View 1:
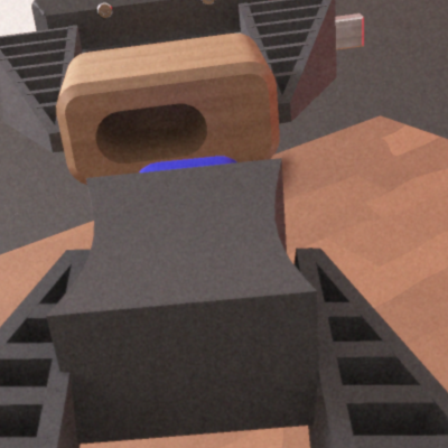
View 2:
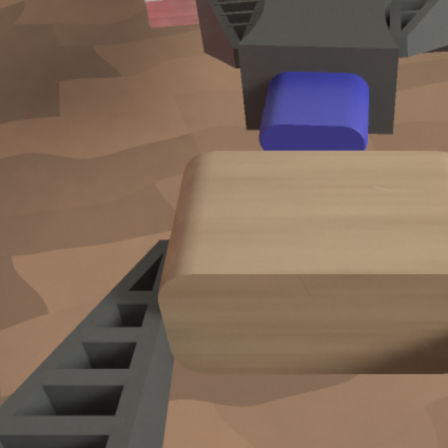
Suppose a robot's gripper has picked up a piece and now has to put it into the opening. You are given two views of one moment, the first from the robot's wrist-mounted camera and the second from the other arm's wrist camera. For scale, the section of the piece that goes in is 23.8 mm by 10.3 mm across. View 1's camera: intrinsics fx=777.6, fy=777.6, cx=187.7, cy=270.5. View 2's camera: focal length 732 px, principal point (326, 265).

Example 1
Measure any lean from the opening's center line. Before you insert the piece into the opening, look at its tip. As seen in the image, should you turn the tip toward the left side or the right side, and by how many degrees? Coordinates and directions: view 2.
The right side, 3.3 degrees

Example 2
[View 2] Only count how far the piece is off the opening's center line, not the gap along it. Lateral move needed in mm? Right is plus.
7.6 mm

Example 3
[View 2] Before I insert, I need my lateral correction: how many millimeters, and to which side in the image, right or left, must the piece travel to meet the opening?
7.6 mm, right

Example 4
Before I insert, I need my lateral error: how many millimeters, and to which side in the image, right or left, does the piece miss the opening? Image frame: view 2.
7.6 mm, left

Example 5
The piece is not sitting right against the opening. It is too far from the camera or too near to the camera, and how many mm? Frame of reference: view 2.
Too far from the camera, by 3.6 mm.

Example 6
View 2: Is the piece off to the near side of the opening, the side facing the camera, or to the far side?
far

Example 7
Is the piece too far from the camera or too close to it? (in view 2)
Too far from the camera, by 3.6 mm.
